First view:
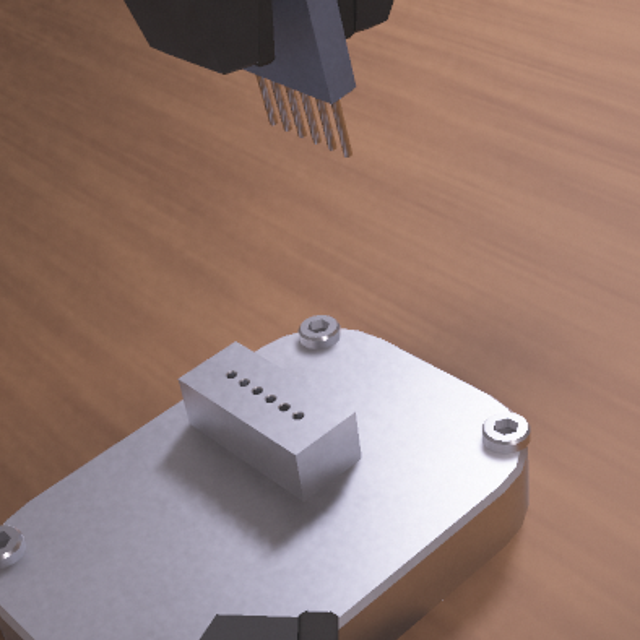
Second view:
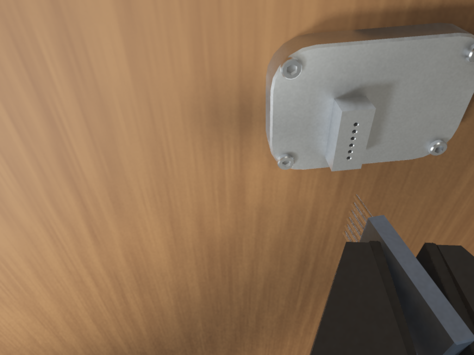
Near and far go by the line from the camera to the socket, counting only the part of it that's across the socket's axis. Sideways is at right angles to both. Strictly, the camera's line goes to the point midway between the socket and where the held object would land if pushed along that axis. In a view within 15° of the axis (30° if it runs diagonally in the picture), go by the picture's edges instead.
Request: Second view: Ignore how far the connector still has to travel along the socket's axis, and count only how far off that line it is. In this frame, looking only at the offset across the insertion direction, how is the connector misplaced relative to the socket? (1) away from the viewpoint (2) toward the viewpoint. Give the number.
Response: 2
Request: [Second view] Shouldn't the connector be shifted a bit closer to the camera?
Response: No
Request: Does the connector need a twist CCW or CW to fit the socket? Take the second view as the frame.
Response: It needs a 2° twist CCW.
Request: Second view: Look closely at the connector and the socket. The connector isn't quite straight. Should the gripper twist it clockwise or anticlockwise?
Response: anticlockwise
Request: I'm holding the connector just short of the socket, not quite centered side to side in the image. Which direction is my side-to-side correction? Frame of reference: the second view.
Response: Rightward.
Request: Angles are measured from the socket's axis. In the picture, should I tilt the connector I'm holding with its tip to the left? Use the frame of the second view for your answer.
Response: No
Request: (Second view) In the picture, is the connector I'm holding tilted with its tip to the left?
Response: Yes
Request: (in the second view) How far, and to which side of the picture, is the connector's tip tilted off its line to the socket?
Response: 6° to the left
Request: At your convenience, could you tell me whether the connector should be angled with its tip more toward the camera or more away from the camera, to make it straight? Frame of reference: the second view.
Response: Away
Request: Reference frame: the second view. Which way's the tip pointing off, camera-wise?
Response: Toward the camera.
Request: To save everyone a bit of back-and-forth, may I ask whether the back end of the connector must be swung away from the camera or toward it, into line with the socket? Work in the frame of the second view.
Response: Toward
